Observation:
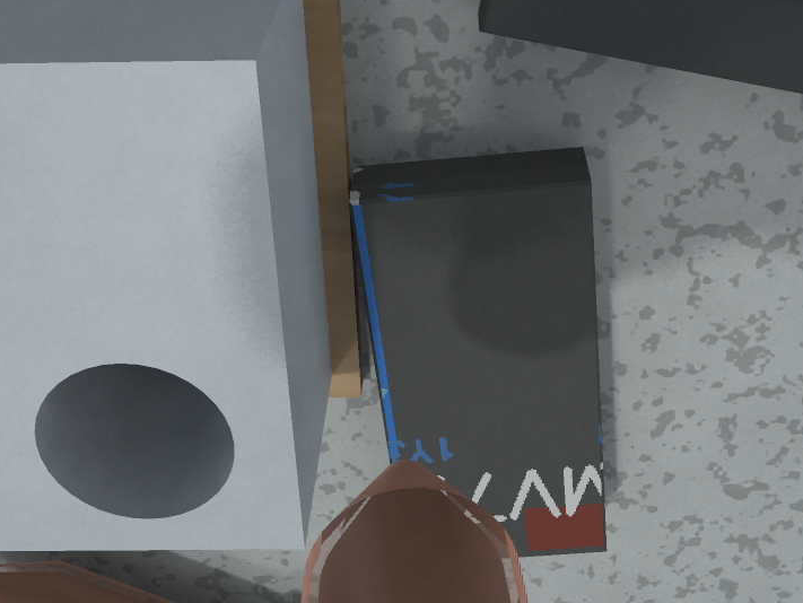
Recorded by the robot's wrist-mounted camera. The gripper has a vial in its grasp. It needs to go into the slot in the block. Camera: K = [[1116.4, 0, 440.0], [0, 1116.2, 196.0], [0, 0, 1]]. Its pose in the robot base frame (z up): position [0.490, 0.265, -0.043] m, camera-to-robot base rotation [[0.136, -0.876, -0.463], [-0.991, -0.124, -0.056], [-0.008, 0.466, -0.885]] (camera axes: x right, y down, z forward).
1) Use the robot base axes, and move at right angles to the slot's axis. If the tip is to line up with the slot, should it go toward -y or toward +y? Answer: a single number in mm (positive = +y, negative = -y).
+39.9
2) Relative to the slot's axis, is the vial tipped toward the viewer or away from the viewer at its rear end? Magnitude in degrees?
Toward, 12°
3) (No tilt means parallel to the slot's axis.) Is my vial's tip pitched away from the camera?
Yes.
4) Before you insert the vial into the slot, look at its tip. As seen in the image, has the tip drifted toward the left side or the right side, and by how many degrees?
The left side, 2 degrees
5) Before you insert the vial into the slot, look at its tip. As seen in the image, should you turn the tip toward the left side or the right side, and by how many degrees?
The right side, 2 degrees
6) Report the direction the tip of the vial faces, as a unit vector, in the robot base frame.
[-0.20, 0.05, -0.98]
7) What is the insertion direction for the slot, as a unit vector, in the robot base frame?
[0.00, 0.00, -1.00]
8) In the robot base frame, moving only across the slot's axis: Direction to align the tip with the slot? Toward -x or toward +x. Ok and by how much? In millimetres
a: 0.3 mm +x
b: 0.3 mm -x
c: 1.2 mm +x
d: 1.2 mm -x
d
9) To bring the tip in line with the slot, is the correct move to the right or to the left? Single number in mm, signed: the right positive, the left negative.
-39.6
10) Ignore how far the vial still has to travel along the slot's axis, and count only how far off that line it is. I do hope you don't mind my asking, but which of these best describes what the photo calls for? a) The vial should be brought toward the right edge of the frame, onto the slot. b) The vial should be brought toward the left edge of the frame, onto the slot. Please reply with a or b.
b
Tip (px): (405, 480)
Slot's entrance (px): (135, 444)
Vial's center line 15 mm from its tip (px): (409, 539)
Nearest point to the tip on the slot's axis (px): (130, 456)
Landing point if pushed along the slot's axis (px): (405, 468)
